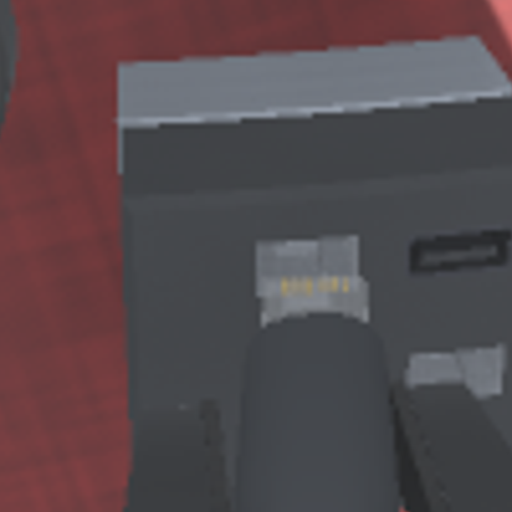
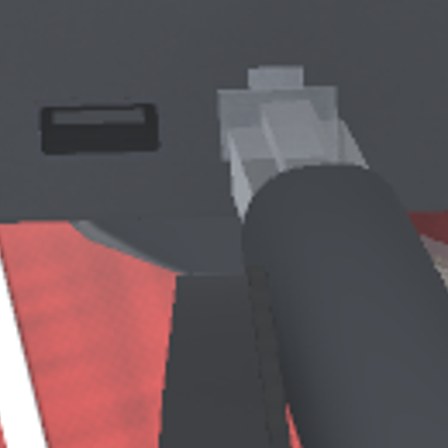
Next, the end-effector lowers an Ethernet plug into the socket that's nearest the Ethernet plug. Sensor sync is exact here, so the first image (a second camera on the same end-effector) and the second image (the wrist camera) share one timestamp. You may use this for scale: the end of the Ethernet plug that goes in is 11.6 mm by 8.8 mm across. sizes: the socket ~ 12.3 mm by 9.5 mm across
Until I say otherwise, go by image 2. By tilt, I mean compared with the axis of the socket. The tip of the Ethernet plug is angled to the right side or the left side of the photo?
It is angled to the left side.
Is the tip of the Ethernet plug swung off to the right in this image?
No.
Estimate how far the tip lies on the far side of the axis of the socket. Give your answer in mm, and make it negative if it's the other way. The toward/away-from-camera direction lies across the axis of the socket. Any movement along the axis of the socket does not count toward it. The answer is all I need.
-1
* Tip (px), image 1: [314, 301]
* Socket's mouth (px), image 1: [307, 266]
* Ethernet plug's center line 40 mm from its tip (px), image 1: [316, 498]
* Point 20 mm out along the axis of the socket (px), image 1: [327, 346]
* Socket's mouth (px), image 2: [278, 123]
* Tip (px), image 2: [287, 155]
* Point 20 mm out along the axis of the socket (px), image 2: [302, 230]
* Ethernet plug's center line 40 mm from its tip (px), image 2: [403, 426]
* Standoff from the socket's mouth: 8 mm
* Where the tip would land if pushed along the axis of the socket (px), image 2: [279, 116]
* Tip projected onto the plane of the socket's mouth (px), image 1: [306, 271]
